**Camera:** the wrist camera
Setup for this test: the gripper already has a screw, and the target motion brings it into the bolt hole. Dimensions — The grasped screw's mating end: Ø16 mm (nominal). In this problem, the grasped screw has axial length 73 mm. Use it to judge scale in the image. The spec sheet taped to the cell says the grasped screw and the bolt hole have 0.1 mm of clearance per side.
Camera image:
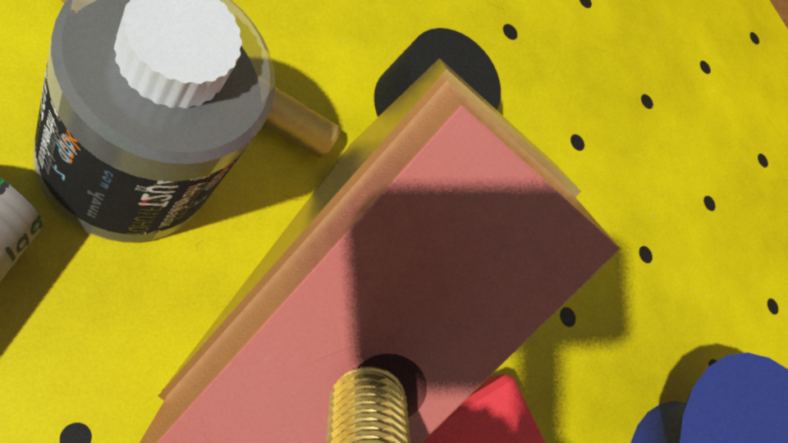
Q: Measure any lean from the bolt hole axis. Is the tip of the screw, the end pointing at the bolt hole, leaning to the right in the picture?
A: No
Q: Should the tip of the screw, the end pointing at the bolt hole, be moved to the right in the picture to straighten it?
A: Yes
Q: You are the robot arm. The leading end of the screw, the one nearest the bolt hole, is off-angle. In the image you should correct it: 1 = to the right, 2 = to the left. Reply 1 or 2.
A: 1
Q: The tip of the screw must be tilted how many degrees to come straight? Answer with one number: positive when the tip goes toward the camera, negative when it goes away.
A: -5°
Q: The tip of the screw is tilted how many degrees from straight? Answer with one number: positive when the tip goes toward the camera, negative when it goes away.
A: +5°
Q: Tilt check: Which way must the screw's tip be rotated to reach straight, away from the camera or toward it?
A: The tip must be rotated 5° away from the camera.
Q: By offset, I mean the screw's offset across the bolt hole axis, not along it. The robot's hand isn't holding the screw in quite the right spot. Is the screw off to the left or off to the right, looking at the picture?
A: It's off to the left.
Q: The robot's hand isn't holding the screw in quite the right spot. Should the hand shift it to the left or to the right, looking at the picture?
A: It should shift it to the right.
